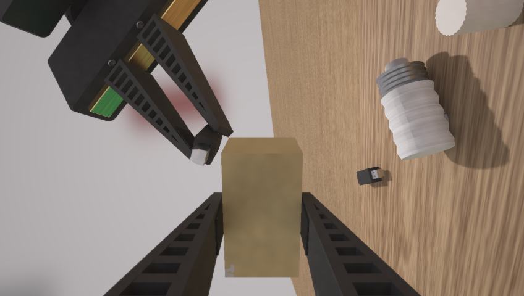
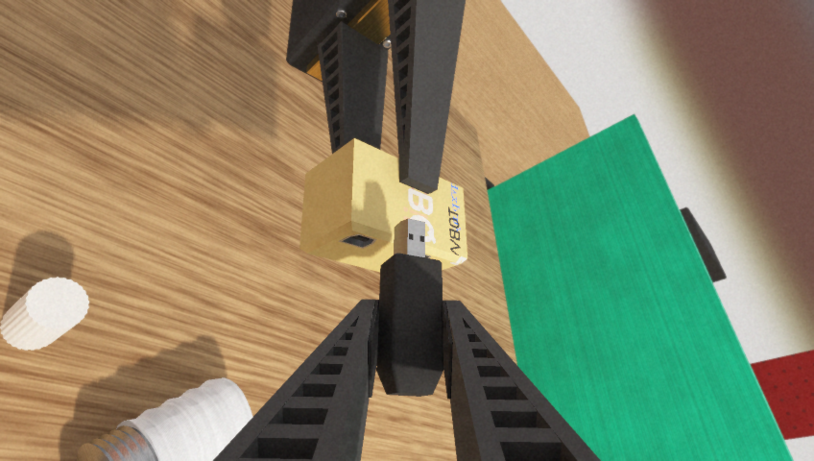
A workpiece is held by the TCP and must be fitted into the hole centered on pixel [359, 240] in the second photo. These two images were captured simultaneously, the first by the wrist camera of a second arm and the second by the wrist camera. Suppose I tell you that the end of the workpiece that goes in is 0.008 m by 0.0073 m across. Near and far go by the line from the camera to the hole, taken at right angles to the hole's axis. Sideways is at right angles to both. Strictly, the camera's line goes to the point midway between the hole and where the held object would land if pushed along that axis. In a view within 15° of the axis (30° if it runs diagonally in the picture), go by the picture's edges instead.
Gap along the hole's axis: 1.6 mm
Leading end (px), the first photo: [198, 156]

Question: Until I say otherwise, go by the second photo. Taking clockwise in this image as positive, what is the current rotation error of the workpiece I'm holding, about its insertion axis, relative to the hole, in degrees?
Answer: -17°

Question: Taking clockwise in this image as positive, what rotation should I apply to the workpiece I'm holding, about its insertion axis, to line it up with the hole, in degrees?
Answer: +17°
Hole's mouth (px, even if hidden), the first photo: [245, 154]
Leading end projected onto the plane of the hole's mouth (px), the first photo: [197, 157]
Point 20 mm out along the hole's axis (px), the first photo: [247, 145]

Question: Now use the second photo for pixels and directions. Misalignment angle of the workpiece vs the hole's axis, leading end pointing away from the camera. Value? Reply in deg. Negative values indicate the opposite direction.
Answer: 0
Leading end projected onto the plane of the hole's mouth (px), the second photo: [411, 219]

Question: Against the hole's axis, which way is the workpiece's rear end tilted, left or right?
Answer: Left

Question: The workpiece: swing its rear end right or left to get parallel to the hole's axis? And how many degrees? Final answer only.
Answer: Right, 2°
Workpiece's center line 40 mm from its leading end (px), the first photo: [211, 138]
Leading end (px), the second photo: [411, 224]

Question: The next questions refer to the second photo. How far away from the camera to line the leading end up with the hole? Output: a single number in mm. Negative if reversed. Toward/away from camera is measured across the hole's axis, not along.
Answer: +17.3

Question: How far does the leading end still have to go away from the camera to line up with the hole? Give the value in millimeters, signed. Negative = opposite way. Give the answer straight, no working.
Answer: +17.3
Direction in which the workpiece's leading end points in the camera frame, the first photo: [-0.01, 0.26, -0.97]
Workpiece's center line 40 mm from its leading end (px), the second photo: [409, 362]

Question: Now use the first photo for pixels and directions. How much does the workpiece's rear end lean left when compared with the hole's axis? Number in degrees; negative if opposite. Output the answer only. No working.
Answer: 0
